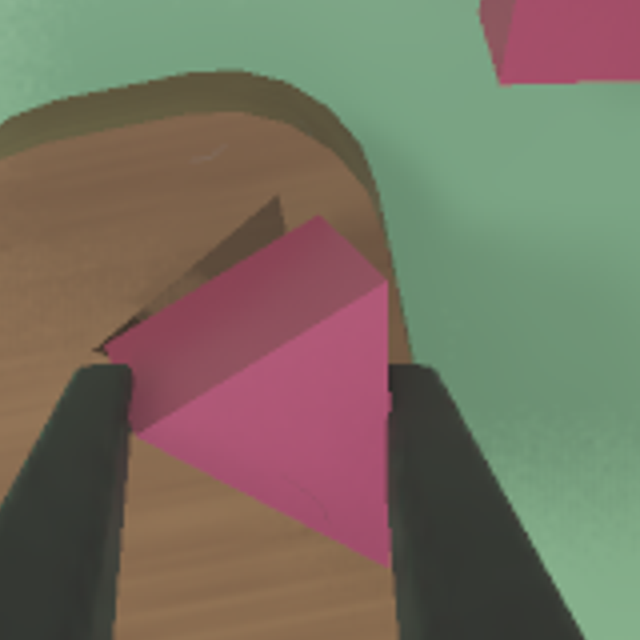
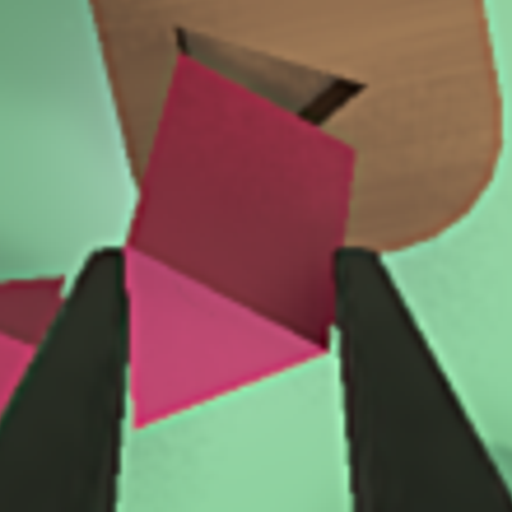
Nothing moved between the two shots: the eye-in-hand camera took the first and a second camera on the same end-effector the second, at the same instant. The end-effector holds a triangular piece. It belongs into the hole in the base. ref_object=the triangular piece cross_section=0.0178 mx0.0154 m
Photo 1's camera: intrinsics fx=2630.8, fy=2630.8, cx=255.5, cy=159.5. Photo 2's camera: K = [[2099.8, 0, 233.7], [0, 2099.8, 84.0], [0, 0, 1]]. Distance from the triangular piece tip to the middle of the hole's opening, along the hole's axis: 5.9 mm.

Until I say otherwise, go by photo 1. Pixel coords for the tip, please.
(248, 340)
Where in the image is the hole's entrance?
(233, 323)
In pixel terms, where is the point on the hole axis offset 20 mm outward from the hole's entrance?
(230, 440)
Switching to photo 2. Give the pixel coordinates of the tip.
(239, 143)
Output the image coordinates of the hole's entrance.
(252, 108)
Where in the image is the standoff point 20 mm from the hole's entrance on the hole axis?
(254, 188)
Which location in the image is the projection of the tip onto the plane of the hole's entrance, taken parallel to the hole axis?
(239, 121)
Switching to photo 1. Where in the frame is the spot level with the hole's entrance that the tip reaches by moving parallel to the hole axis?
(249, 308)
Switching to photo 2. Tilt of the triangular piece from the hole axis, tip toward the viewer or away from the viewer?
toward
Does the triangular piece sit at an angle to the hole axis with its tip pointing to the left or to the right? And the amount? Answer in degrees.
7° right
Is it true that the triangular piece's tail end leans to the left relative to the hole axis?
yes
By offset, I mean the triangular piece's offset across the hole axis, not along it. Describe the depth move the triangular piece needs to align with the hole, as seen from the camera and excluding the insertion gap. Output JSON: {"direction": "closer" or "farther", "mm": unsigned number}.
{"direction": "closer", "mm": 1.2}
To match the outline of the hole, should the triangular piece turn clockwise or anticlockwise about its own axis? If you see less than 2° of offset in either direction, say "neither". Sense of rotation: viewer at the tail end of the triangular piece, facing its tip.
anticlockwise
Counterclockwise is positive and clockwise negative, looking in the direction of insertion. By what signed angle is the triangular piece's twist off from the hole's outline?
-12°
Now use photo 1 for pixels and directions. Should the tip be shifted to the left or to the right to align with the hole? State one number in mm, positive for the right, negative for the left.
-1.2
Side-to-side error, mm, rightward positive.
1.2 mm
